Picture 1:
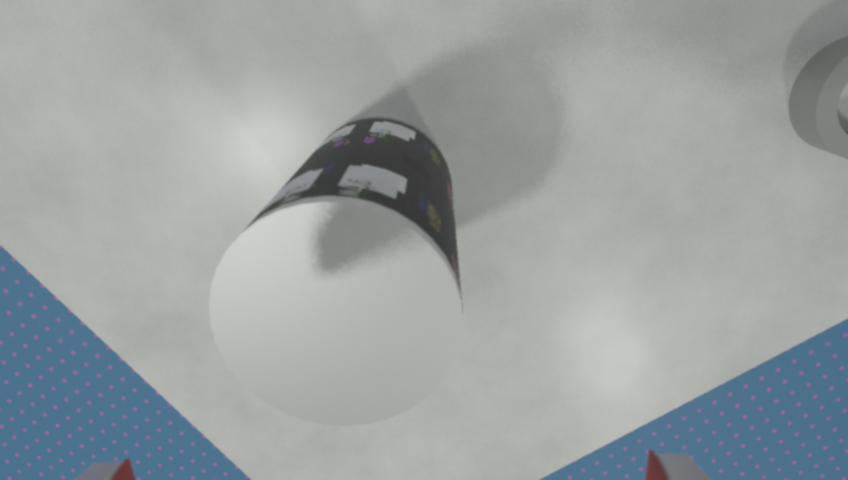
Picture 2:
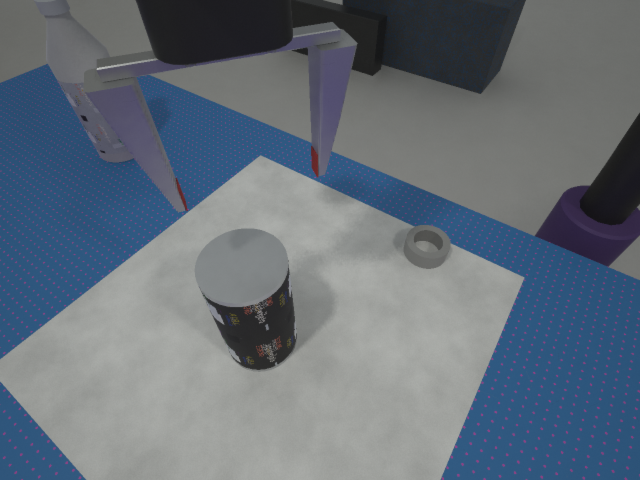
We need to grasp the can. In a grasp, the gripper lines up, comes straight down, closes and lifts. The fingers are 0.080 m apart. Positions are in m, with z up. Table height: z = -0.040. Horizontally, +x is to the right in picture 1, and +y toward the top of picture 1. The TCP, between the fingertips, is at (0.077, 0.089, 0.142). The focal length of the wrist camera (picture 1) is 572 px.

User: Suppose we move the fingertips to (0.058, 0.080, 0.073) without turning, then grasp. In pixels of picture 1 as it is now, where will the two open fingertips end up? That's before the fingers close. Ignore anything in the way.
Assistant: (196, 316) and (485, 309)

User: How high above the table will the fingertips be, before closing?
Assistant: 0.113 m

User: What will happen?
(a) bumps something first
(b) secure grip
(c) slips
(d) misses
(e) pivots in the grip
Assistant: b

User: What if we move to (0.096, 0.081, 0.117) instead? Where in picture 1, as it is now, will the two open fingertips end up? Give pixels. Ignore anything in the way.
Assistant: (299, 423) and (697, 416)

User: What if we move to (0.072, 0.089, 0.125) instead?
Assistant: (157, 412) and (587, 404)
